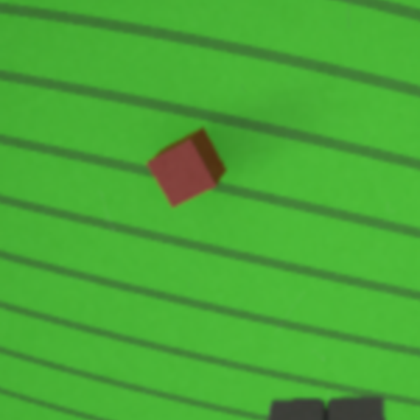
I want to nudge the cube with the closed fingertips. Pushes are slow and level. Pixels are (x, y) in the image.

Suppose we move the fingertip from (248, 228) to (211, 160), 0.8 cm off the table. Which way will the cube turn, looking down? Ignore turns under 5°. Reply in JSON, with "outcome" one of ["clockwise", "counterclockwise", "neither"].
{"outcome": "counterclockwise"}
